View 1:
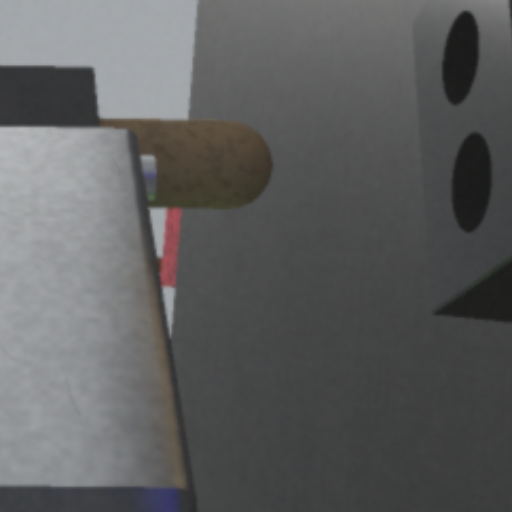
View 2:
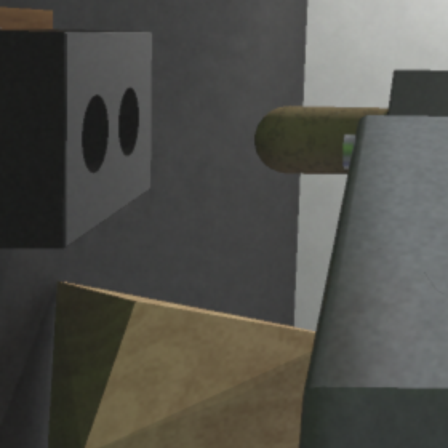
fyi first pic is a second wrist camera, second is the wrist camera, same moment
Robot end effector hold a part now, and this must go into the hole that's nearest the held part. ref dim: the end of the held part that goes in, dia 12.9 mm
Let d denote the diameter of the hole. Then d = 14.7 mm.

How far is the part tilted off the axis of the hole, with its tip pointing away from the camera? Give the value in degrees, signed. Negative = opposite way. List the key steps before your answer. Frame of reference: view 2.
If it were straight, the part would be seen about 82° from end-on
It's seen about 77° from end-on
Its rear end leans 82 - 77 = 5° toward the camera, so its tip points away from the camera
So: 5
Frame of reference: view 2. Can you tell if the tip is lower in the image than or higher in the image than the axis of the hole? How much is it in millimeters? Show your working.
Tip at (255, 139), hole at (95, 133)
Gap along the axis ≈ 29.4 mm
Pushed straight in, it lands at (94, 136)
Its miss has a component of 2.9 px down in the image
Scale that way ≈ 5.36 px/mm
Offset = 2.9 / 5.36 = 0.5 mm
So: lower, 0.5 mm
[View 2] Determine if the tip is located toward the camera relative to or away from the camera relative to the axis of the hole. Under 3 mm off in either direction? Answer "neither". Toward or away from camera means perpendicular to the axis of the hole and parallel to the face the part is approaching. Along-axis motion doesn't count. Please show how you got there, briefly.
View 2: tip at (255, 139), hole at (95, 133)
View 1: tip at (270, 165), hole at (470, 182)
Let g be the gap along the axis, d the offset away from view 2's camera, and s the offset downward in view 2
s ≈ 0.5 mm
In view 2 it looks 27.8 mm out along the axis: 0.95 g + 0.31 d = 27.8
In view 1 it looks 0.6 mm across the axis (down is positive): -0.96 d - 0.27 s = 0.6
Solving: g = 29.5 mm, d = -0.8 mm
So: neither
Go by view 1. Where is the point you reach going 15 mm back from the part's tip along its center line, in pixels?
(167, 163)
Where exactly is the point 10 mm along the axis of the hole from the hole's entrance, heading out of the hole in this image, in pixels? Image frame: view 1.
(402, 175)
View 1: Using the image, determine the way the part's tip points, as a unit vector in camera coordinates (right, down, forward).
[1.00, 0.02, 0.02]
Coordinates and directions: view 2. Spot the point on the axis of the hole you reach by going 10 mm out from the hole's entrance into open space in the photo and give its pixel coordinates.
(151, 134)
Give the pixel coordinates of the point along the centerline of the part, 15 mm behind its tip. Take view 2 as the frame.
(334, 140)
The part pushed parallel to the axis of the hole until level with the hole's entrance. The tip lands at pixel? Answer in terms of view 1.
(472, 186)
